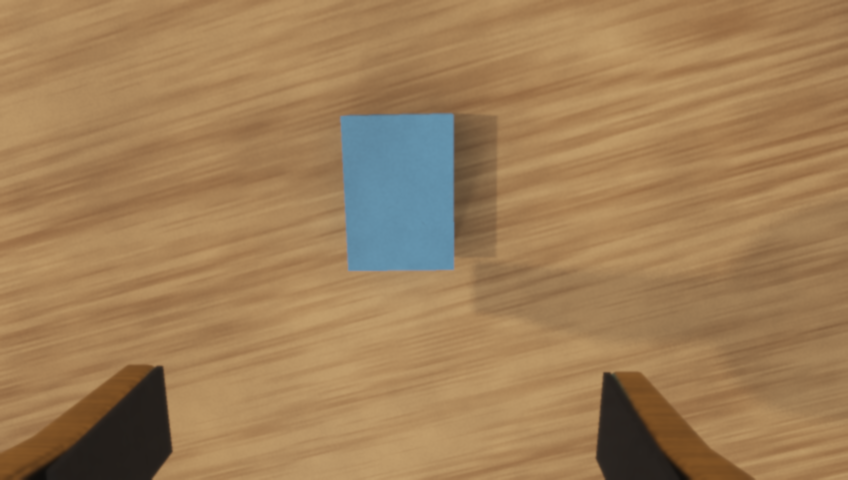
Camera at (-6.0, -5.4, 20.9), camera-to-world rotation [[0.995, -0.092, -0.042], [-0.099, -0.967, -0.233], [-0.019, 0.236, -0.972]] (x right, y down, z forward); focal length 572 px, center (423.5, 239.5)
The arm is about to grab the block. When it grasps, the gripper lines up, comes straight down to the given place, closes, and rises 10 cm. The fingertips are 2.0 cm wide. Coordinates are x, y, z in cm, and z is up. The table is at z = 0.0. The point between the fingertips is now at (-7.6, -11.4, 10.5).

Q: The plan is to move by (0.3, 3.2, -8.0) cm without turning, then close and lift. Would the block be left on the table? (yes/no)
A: yes

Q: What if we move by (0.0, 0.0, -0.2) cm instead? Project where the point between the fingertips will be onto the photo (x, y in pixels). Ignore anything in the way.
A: (383, 407)

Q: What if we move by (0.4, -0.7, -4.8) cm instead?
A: (415, 343)

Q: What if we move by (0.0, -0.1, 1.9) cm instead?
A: (373, 478)

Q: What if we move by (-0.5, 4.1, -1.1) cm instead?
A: (340, 205)

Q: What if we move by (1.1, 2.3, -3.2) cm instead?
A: (428, 255)

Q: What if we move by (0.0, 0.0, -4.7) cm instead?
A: (397, 324)

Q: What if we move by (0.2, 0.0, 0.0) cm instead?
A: (390, 410)
